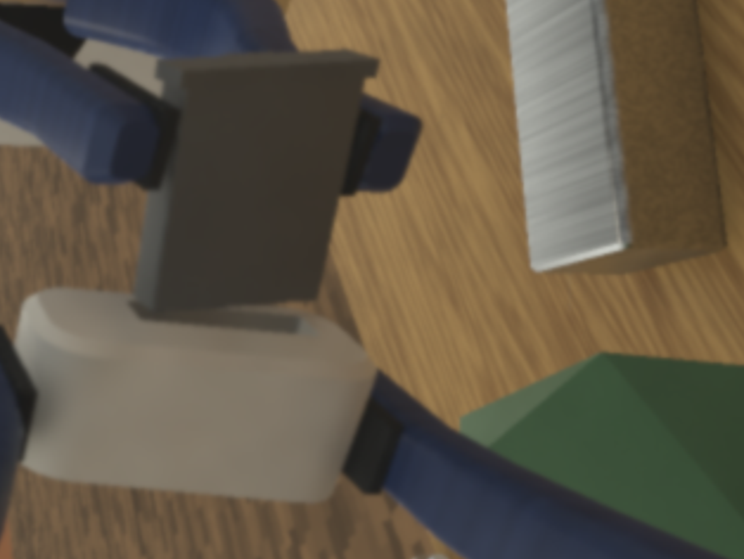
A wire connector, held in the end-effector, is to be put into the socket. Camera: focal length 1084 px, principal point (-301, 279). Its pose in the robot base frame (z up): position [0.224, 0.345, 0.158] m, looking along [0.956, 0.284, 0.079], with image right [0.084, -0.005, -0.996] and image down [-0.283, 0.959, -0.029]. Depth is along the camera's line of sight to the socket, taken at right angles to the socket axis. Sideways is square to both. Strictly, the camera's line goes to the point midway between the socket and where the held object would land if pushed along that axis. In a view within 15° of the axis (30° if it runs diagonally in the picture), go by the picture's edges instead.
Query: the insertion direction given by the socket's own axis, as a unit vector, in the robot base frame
[0.12, 0.99, 0.08]
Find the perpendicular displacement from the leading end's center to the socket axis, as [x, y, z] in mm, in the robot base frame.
[-0.1, 0.0, -0.3]
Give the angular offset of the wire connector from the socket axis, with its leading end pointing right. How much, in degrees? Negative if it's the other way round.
5
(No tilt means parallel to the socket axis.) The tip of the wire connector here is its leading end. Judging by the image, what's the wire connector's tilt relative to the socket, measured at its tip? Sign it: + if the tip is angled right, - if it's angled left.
5°
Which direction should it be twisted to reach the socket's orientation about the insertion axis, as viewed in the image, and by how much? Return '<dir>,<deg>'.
clockwise,9
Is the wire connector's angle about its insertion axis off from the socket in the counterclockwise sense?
Yes.
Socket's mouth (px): (221, 318)
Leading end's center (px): (224, 298)
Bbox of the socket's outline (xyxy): [125, 300, 322, 336]
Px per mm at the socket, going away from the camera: 3.0
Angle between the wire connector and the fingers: 87°
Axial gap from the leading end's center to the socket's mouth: 0.002 m
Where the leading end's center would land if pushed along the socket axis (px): (218, 317)
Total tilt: 6°
